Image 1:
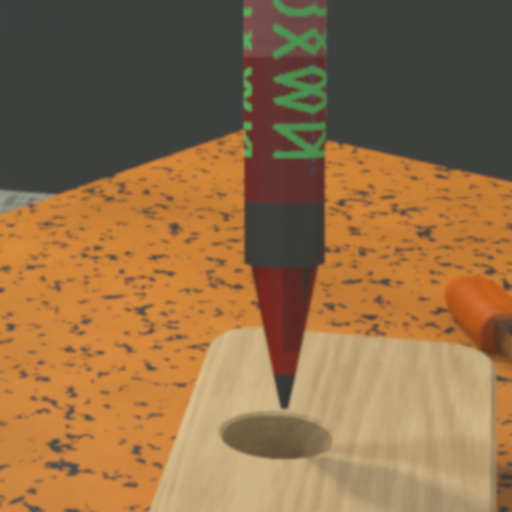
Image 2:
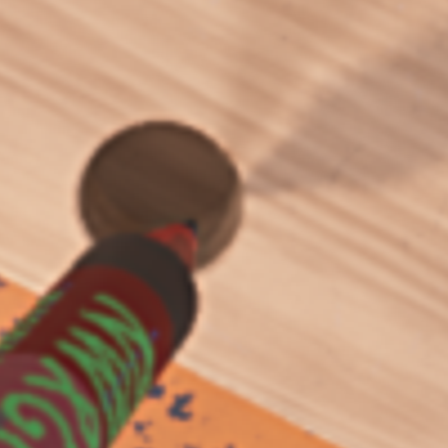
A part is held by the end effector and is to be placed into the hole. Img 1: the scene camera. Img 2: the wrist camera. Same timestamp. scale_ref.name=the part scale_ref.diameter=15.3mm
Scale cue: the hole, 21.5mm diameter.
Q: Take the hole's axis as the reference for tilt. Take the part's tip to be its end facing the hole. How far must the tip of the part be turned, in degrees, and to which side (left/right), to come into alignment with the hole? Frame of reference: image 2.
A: 13 degrees, left
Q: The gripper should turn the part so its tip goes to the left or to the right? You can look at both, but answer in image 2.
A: So the tip goes to the left.
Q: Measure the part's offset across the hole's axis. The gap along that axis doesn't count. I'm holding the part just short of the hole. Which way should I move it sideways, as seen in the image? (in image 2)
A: Left.
